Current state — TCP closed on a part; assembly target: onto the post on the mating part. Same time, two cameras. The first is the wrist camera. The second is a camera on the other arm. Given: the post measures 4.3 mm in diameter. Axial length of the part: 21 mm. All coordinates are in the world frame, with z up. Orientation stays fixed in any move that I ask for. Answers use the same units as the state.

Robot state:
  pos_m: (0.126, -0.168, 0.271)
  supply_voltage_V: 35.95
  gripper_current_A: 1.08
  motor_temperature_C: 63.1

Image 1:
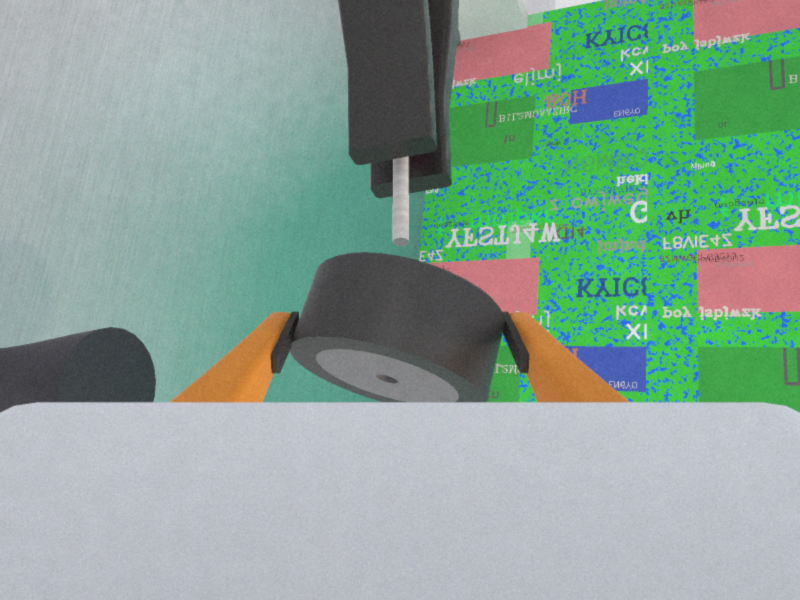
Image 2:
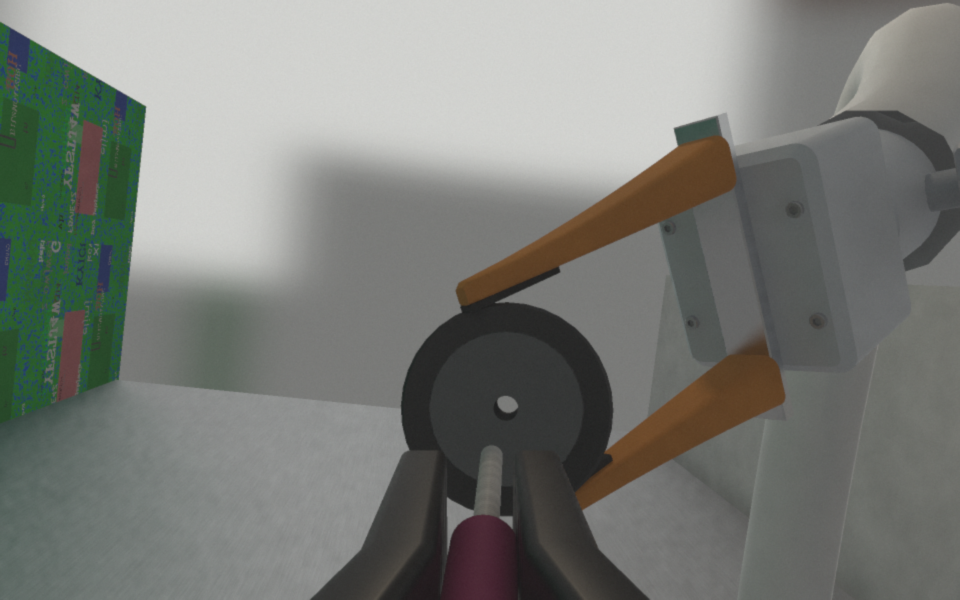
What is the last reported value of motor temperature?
63.1 C

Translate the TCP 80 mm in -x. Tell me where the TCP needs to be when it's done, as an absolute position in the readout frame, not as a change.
(0.046, -0.168, 0.271)
